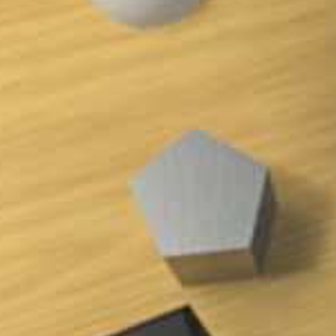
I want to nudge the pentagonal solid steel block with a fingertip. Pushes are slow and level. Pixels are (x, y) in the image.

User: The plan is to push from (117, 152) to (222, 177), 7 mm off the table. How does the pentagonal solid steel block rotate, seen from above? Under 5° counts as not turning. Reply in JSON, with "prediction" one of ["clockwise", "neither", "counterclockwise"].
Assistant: {"prediction": "clockwise"}
